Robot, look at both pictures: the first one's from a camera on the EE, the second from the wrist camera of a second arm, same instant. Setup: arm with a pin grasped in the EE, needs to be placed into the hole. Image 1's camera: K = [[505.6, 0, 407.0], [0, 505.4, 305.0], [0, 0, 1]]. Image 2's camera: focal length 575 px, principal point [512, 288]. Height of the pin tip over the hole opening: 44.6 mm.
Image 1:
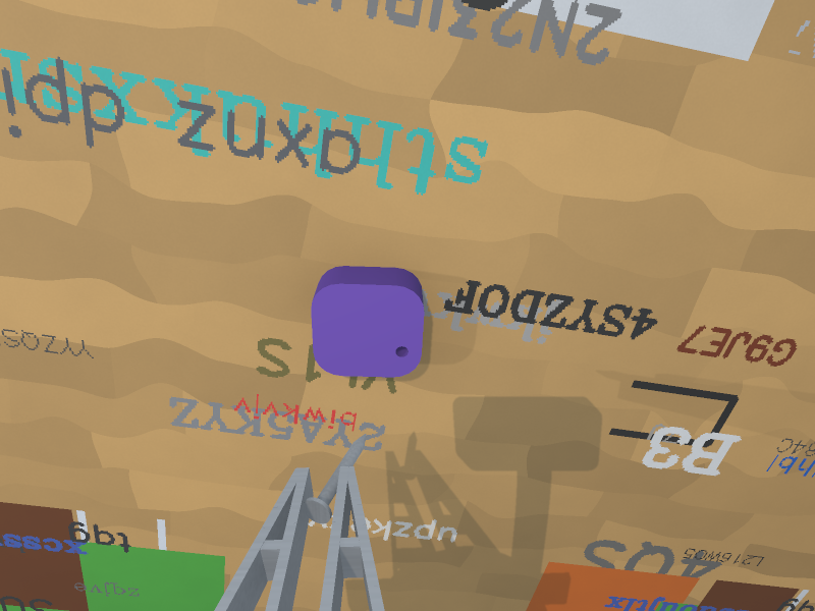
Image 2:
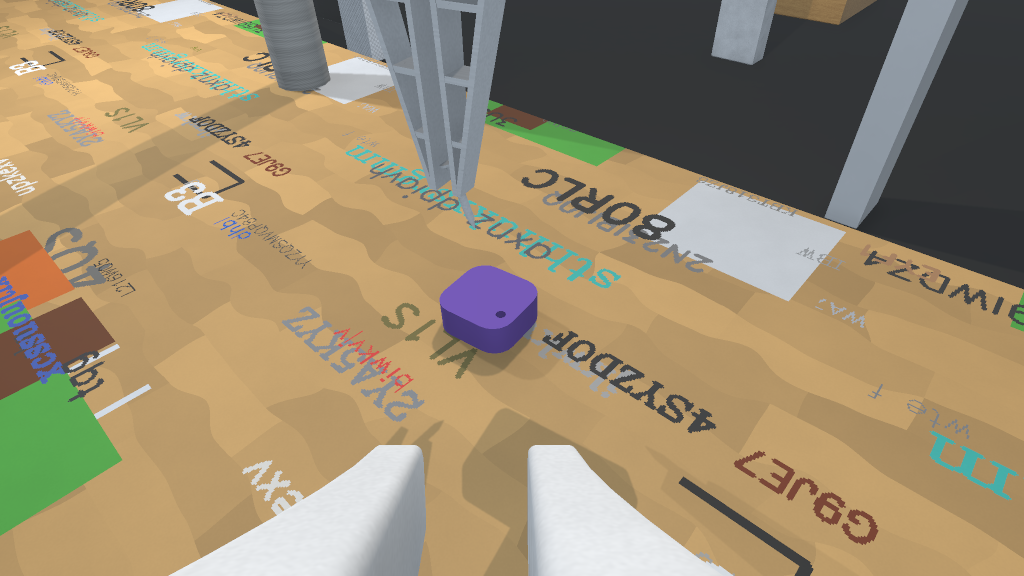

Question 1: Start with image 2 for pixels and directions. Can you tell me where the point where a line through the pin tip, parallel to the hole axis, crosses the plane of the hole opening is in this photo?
[481, 306]

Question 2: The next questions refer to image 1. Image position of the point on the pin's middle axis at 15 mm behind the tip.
[343, 469]

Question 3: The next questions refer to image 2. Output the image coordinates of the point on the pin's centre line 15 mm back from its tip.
[461, 195]

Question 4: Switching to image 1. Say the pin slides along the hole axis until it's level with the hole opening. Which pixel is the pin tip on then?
[372, 352]

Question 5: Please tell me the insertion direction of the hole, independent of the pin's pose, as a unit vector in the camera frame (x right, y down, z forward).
[-0.02, -0.46, 0.89]

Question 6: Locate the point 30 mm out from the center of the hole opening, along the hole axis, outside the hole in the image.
[402, 402]

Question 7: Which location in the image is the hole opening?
[401, 351]

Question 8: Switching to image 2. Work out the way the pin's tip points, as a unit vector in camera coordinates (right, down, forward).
[0.32, 0.83, 0.45]

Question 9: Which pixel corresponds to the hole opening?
[500, 314]

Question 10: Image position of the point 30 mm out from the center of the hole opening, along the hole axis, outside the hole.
[498, 263]

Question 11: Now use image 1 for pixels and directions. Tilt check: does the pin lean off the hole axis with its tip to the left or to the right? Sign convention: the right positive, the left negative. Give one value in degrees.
21

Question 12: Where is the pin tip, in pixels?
[365, 434]

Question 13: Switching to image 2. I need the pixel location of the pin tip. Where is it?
[474, 228]

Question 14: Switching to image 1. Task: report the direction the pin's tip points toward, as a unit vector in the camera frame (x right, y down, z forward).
[0.34, -0.43, 0.84]

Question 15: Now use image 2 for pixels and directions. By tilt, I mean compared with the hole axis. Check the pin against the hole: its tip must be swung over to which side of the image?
Left

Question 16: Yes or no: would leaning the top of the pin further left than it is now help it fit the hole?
no

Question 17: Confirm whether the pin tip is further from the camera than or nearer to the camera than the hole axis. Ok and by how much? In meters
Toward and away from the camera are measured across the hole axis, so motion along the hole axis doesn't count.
0.0064 m further

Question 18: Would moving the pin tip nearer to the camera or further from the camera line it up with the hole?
nearer
